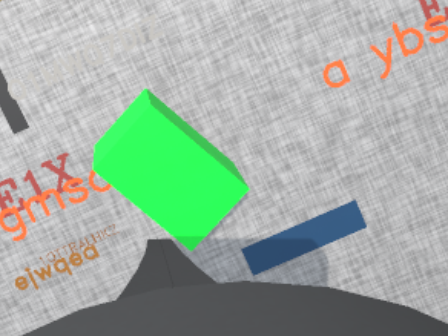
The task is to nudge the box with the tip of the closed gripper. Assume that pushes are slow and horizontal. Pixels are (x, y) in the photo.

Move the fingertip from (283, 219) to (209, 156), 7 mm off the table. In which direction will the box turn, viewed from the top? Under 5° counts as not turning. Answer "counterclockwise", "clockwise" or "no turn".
counterclockwise
